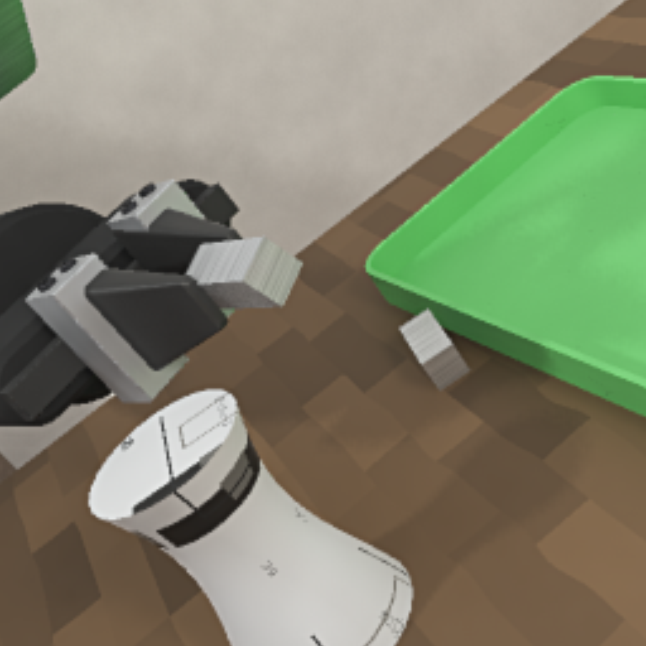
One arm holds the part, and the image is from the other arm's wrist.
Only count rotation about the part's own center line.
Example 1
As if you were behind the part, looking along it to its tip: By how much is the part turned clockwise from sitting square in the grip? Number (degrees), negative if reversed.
+18.3
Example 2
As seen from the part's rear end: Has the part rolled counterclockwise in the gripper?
No
